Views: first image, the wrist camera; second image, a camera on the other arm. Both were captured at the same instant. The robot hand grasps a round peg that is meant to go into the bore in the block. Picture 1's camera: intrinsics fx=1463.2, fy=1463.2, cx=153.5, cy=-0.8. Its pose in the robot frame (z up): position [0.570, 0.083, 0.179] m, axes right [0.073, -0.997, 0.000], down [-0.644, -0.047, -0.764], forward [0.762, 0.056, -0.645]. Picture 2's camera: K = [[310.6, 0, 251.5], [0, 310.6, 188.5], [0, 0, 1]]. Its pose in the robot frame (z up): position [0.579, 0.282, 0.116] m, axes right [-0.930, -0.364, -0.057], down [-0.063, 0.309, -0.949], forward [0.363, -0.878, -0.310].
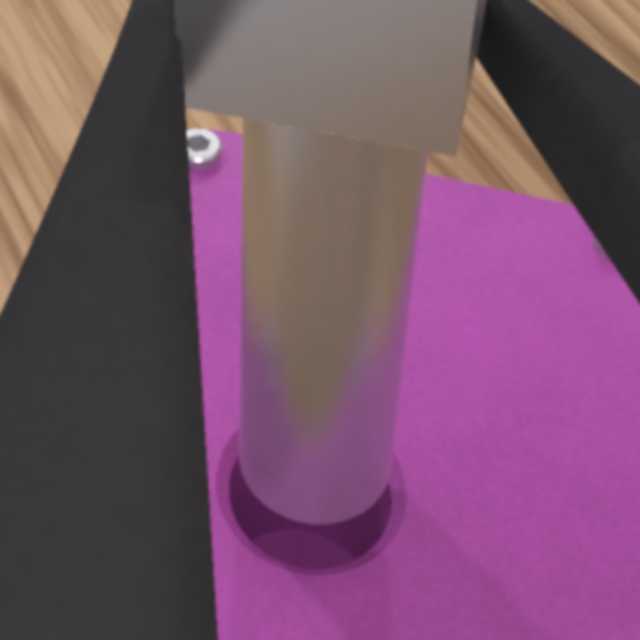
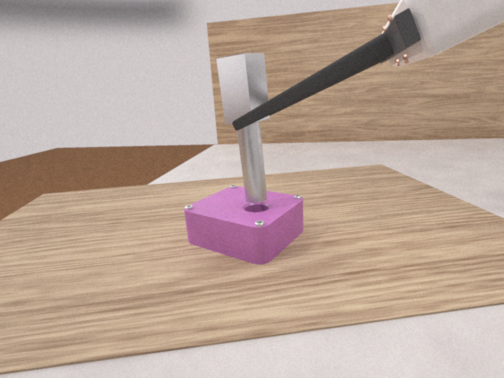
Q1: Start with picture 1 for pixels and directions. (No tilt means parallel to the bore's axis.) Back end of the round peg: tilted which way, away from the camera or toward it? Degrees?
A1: Away from the camera, 2°
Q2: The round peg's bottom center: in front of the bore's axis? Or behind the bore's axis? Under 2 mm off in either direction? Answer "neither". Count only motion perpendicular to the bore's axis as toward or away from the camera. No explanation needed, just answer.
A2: neither
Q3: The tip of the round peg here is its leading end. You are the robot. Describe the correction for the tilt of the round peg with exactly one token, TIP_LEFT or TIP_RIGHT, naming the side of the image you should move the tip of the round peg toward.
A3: TIP_LEFT
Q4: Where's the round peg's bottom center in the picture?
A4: x=314, y=456
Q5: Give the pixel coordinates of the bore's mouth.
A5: x=310, y=485
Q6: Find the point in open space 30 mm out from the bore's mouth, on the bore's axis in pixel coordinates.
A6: x=331, y=323
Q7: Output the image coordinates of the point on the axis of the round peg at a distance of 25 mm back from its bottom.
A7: x=324, y=307
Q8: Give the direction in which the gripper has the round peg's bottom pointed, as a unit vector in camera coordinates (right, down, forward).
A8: [0.03, 0.79, 0.61]
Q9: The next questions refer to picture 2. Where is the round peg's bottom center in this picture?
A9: x=256, y=199
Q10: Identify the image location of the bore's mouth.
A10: x=256, y=206
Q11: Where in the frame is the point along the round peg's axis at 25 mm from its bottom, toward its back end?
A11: x=253, y=167
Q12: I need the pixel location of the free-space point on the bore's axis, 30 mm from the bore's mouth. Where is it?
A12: x=254, y=169
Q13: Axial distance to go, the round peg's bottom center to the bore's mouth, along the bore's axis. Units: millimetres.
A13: 6.6 mm
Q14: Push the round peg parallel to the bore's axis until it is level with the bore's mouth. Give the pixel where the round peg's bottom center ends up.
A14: x=256, y=206
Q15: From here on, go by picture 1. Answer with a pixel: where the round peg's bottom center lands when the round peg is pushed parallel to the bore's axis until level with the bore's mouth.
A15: x=310, y=488
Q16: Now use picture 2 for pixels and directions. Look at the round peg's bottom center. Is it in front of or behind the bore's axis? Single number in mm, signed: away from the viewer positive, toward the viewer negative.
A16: -0.2
